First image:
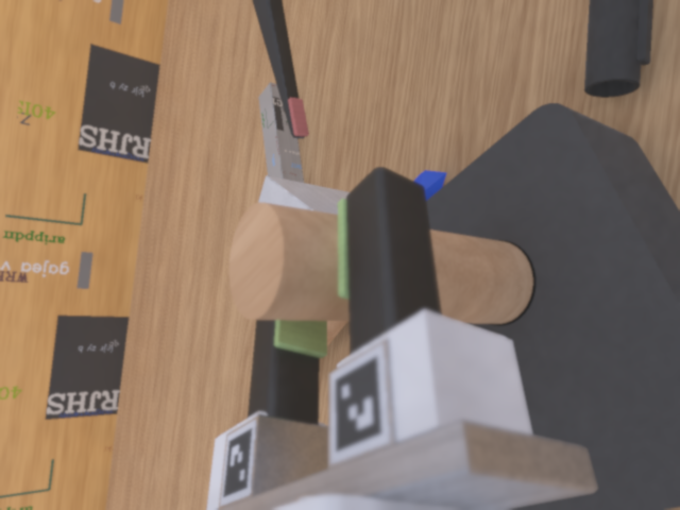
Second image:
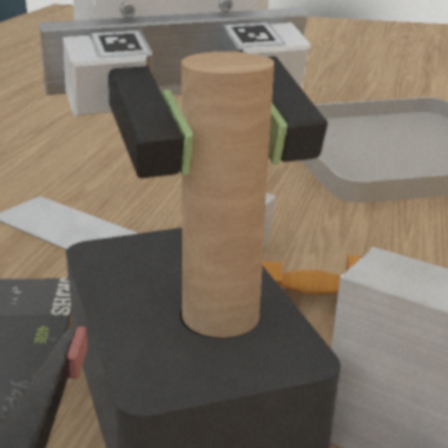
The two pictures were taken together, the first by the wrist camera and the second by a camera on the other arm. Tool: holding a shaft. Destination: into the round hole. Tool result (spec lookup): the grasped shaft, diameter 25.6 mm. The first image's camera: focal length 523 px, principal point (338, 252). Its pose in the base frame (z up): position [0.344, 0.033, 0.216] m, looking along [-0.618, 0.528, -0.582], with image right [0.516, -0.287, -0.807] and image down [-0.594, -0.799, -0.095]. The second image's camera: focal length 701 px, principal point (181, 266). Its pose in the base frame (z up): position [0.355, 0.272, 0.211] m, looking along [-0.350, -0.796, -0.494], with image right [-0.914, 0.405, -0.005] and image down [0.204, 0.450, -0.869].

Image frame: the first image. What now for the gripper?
It's lined up and straight, so push it straight in.
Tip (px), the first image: (496, 282)
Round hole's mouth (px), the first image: (497, 282)
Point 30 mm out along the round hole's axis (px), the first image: (429, 276)
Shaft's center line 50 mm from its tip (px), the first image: (372, 271)
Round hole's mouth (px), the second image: (219, 315)
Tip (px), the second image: (220, 315)
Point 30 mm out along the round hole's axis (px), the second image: (221, 235)
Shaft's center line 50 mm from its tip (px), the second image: (224, 175)
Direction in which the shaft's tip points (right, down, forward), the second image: [0.01, 0.87, 0.49]
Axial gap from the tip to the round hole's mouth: 0.2 mm
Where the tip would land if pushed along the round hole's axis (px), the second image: (220, 315)
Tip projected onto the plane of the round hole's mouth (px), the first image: (496, 282)

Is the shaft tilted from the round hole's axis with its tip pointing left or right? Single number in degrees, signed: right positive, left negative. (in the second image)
0.1
